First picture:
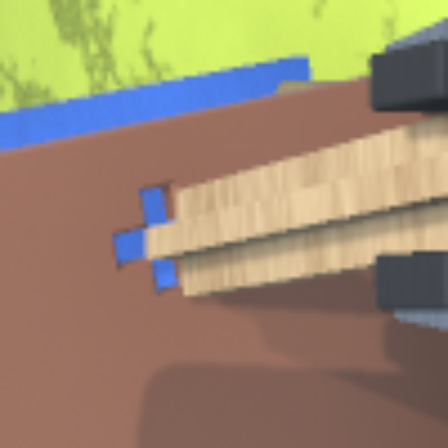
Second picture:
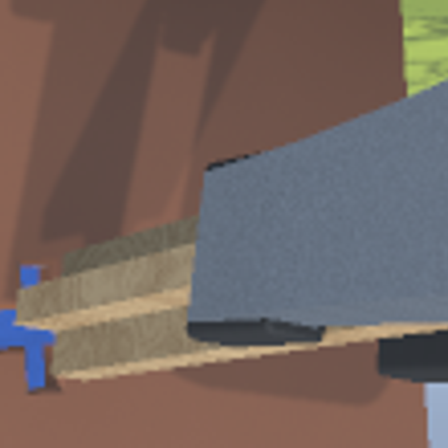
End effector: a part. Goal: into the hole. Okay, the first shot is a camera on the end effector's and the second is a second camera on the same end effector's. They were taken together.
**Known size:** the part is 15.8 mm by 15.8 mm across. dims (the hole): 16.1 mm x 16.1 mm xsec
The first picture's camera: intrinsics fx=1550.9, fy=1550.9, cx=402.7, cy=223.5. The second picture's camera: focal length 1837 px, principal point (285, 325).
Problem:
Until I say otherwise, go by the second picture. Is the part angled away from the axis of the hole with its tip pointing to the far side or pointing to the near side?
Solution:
far side
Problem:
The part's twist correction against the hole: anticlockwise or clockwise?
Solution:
The twist correction is anticlockwise.
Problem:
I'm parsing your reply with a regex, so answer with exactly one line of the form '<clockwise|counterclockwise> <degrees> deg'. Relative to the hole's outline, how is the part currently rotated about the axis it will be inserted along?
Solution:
clockwise 12 deg
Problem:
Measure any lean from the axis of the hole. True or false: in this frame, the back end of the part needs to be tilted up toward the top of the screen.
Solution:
False
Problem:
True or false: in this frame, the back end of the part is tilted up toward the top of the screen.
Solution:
True
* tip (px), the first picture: (193, 243)
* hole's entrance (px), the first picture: (166, 239)
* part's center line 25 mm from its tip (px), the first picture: (282, 223)
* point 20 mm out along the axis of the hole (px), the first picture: (232, 253)
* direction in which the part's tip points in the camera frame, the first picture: [-0.60, 0.12, 0.79]
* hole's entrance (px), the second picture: (42, 326)
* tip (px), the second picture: (73, 316)
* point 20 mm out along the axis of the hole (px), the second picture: (137, 319)
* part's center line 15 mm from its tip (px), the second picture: (125, 305)
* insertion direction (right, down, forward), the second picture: [-0.68, 0.04, 0.73]
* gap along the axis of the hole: 6.8 mm
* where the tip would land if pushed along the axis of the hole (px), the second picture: (42, 319)
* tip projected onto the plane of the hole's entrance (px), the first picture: (171, 239)
